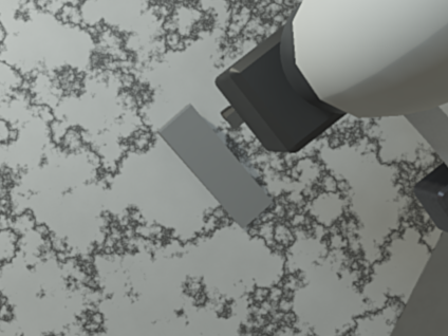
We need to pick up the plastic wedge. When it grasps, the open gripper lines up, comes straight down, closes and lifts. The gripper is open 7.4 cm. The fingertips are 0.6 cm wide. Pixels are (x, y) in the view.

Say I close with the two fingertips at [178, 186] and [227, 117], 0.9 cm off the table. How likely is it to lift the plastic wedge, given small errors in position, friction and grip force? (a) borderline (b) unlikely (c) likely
c
